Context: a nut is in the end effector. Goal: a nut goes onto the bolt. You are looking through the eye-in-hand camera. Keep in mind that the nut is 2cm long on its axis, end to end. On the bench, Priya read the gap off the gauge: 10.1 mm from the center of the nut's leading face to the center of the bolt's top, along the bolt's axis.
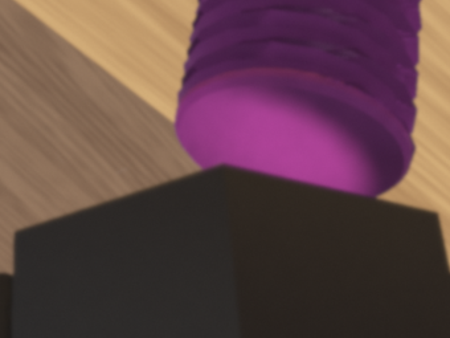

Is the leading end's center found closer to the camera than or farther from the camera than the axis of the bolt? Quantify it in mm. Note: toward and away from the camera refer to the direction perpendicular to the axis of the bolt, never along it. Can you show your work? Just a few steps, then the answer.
Leading end at (223, 270), bolt at (289, 149)
Gap along the axis ≈ 10.1 mm
Pushed straight on, it lands at (238, 178)
Its miss has a component of 38.3 px farther from the camera
Scale that way ≈ 5.1 px/mm
Offset = 38.3 / 5.1 = 7.5 mm
=> 7.5 mm farther

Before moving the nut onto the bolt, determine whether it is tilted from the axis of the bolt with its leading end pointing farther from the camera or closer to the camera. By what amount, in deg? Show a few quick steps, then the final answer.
If it were straight, the nut would be seen about 65° from end-on
It's seen about 67° from end-on
Its rear end leans 67 - 65 = 2° farther from the camera, so its leading end points closer to the camera
=> 2° closer

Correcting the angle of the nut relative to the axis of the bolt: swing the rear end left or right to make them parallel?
Left
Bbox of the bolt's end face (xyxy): [180, 85, 404, 207]
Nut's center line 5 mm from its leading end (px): (228, 321)
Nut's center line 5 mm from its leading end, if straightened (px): (215, 320)
